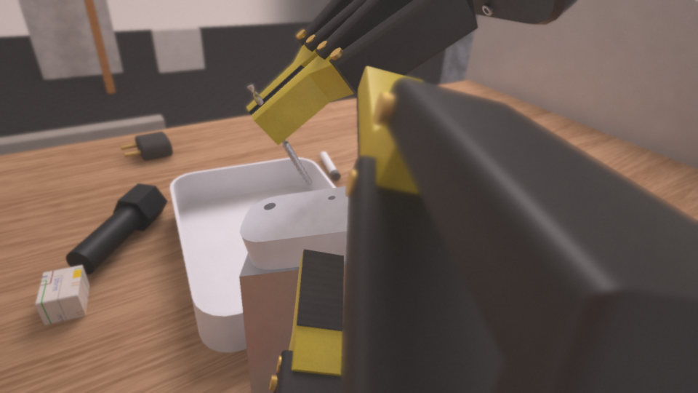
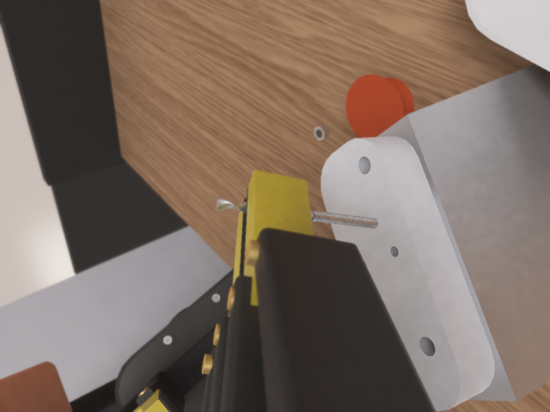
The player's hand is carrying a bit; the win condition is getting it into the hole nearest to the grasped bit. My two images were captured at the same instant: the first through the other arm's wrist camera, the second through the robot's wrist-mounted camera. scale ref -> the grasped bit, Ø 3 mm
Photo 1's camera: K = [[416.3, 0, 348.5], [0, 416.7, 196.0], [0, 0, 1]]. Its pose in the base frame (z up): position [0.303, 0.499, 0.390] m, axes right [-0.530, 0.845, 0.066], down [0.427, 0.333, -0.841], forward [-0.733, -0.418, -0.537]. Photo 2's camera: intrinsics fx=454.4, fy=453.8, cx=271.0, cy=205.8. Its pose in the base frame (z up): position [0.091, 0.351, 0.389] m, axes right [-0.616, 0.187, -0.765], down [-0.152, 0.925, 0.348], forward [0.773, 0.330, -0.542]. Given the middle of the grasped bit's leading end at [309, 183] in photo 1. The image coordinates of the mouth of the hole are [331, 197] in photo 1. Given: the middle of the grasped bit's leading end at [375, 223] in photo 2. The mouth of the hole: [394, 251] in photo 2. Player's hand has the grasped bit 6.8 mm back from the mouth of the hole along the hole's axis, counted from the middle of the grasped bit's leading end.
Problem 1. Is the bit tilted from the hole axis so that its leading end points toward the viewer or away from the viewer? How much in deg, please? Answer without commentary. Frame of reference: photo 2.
3 degrees toward
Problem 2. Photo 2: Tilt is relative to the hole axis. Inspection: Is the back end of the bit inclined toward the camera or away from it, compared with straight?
The back end is inclined 3° away from the camera.
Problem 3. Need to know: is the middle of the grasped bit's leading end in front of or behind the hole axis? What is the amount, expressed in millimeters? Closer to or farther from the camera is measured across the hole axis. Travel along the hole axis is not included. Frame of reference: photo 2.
2.3 mm in front
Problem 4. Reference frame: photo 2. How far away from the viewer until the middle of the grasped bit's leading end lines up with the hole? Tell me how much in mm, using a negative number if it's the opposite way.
2.3
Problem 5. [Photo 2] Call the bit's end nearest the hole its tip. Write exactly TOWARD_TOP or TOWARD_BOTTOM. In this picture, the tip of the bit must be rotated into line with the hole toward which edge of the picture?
TOWARD_TOP
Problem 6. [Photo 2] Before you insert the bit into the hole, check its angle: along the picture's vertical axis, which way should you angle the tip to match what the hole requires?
Up
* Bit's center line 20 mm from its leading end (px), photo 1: [287, 146]
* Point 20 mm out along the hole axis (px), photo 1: [322, 157]
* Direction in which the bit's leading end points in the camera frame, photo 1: [0.43, 0.76, 0.49]
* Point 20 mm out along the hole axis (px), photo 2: [342, 263]
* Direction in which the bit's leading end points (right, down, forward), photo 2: [0.91, 0.12, 0.41]
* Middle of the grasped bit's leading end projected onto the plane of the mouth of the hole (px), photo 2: [392, 220]
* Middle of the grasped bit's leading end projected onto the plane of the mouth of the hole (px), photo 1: [313, 196]
